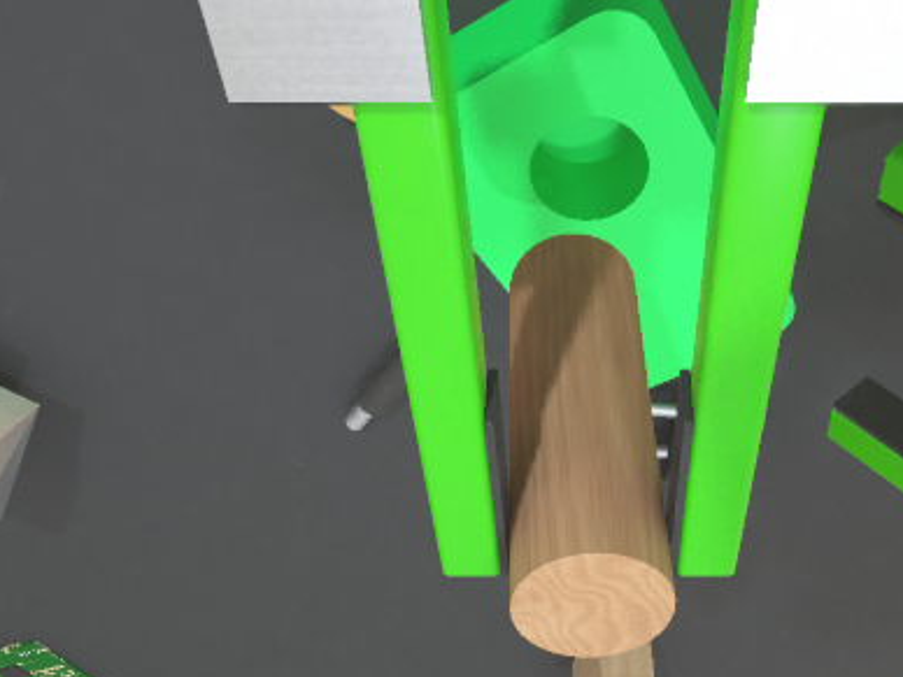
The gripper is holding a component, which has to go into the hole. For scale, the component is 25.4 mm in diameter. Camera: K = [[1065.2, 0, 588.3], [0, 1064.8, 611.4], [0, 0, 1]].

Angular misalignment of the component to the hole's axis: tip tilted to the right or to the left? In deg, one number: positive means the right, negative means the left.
0.0
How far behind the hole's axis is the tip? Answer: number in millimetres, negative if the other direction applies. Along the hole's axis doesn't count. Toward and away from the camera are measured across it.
3
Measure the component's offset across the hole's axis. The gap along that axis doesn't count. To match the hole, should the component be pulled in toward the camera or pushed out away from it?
Pulled in
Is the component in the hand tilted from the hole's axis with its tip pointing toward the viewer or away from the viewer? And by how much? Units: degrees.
away, 7.7°
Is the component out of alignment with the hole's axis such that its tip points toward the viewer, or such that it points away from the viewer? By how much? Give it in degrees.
away, 7.7°
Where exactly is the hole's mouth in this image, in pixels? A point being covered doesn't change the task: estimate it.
(589, 170)
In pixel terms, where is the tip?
(572, 290)
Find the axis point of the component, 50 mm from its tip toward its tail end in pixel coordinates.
(583, 462)
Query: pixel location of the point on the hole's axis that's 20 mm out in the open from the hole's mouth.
(594, 233)
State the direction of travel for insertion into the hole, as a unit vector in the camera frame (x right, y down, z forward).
[-0.06, -0.86, 0.51]
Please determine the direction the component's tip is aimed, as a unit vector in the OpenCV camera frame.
[-0.05, -0.78, 0.62]
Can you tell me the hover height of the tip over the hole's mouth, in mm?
33 mm
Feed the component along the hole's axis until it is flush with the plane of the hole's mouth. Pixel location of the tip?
(565, 184)
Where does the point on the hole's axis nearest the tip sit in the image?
(598, 276)
